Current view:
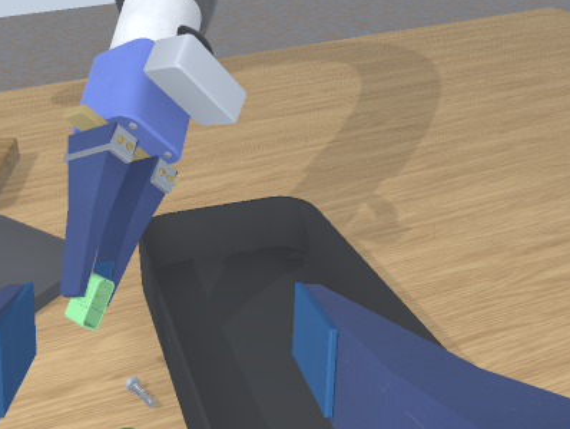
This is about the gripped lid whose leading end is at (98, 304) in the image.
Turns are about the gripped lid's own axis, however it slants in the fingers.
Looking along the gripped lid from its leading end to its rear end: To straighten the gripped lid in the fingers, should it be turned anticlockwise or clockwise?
Clockwise
